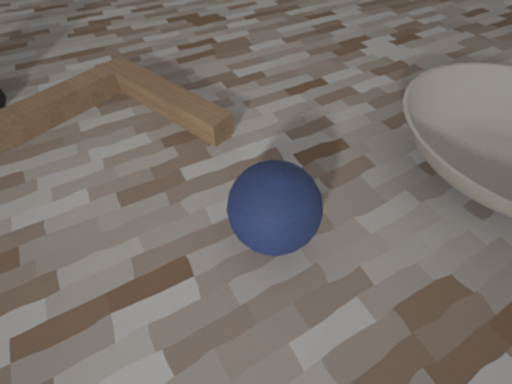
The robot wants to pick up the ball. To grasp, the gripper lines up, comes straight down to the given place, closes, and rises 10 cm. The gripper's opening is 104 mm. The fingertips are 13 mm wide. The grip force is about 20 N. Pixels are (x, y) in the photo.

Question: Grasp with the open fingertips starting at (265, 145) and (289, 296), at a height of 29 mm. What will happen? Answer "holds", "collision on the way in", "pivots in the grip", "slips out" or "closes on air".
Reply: holds
